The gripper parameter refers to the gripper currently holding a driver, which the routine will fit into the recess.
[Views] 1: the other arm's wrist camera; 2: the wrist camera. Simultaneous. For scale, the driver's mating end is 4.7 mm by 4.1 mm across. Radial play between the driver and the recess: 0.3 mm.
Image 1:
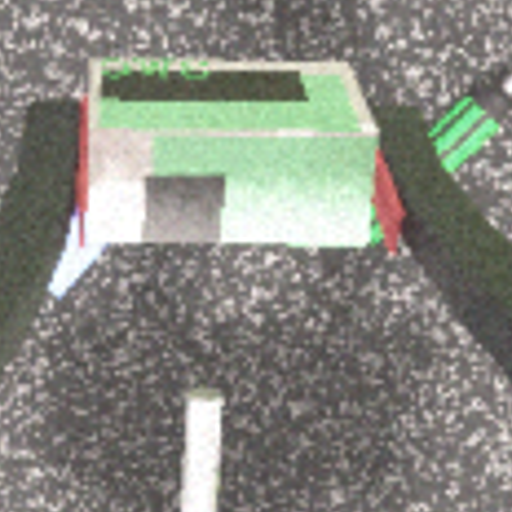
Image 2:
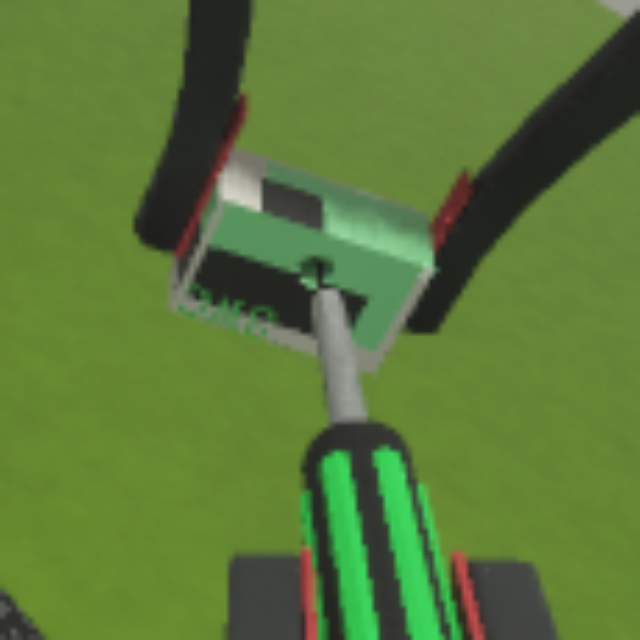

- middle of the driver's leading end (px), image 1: [204, 393]
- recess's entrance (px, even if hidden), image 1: [228, 215]
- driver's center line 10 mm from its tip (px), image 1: [201, 462]
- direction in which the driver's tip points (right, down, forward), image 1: [0.03, -0.98, -0.22]
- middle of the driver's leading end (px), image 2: [327, 301]
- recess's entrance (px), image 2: [315, 271]
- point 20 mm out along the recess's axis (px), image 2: [319, 350]
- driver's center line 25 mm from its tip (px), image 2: [342, 390]
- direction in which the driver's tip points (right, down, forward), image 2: [0.00, -0.52, 0.85]
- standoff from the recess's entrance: 22 mm
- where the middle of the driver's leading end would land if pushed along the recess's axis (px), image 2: [321, 218]
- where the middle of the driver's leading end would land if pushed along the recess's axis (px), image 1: [210, 252]

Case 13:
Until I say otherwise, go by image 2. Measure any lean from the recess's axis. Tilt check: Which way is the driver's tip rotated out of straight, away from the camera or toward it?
The tip is rotated 9° away from the camera.

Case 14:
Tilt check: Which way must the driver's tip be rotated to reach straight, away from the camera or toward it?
The tip must be rotated 9° toward the camera.

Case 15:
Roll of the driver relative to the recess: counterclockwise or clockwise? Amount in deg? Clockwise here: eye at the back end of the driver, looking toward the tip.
Unclear from this view: somewhere between 2 degrees clockwise and 48 degrees counterclockwise. A closer look or another angle would help.

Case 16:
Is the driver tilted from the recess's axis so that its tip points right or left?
left

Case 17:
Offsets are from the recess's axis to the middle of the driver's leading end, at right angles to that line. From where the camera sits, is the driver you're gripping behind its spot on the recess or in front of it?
In front

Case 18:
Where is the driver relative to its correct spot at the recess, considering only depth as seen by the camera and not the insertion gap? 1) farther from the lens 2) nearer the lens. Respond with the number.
2

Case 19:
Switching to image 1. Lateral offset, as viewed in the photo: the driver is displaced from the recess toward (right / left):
Left

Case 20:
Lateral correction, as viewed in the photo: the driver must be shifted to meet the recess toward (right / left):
Right
